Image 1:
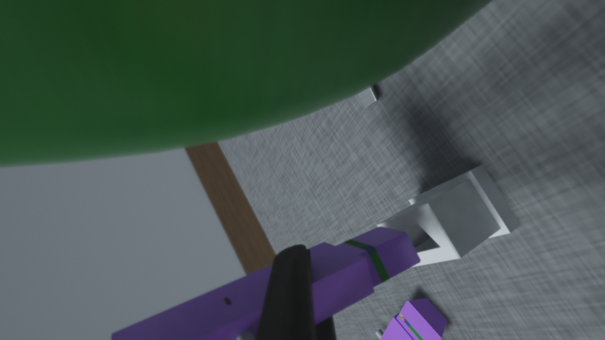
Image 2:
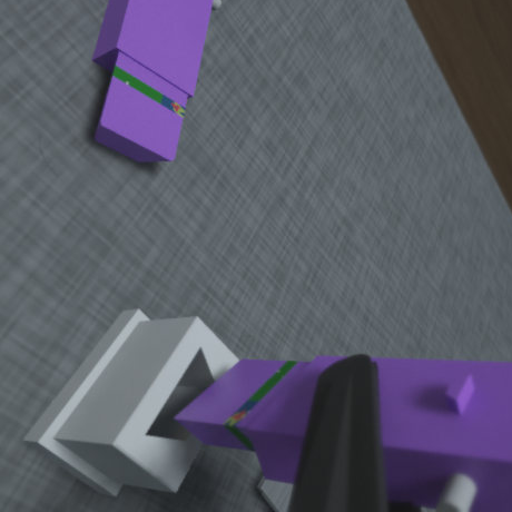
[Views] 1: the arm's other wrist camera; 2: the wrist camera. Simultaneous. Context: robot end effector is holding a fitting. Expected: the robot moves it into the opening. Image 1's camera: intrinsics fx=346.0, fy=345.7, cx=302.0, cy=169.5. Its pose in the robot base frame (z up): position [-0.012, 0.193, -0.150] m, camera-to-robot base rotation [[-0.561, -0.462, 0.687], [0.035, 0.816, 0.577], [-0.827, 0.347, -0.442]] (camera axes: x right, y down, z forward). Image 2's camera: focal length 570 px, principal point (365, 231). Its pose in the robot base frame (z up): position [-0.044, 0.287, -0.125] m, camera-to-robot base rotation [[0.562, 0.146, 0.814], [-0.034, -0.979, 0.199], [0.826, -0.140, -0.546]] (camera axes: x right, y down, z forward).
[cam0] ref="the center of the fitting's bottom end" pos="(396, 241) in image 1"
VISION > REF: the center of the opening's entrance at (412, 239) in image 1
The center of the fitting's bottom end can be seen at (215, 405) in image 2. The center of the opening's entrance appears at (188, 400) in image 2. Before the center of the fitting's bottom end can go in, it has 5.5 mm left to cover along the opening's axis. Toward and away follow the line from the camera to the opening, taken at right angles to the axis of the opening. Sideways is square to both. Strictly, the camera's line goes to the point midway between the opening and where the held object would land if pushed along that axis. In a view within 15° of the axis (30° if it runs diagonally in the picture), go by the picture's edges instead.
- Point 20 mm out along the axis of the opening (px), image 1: (366, 268)
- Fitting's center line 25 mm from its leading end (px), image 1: (331, 272)
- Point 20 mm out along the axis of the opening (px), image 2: (260, 403)
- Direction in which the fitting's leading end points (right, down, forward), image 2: [-0.86, 0.08, 0.50]
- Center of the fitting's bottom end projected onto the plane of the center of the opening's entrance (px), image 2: (196, 404)
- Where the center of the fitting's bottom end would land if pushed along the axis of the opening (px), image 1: (407, 233)

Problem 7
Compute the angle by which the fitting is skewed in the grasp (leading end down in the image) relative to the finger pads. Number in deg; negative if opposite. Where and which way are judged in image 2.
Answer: -9

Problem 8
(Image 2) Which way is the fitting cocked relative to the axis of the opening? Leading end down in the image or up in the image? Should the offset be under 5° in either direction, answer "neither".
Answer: neither

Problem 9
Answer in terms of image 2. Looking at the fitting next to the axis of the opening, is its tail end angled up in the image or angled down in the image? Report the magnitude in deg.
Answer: 2° down

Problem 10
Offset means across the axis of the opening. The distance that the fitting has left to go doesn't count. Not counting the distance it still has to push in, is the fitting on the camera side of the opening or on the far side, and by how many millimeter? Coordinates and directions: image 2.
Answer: On the far side, 2 mm.

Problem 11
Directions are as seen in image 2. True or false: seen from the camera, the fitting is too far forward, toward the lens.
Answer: False

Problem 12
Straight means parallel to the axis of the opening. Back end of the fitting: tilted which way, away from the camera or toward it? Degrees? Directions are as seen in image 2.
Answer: Away from the camera, 4°

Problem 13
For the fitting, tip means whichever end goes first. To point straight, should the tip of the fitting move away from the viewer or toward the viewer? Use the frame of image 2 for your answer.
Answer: away

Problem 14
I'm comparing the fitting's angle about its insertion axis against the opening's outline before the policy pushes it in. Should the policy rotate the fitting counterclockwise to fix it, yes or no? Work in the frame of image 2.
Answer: Yes.

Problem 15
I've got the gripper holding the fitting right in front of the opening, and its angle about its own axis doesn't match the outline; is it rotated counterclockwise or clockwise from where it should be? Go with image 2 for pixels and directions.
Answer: It's rotated 22° clockwise from where it should be.

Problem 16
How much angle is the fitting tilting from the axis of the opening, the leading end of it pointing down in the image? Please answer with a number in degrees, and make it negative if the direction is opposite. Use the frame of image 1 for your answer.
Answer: 5
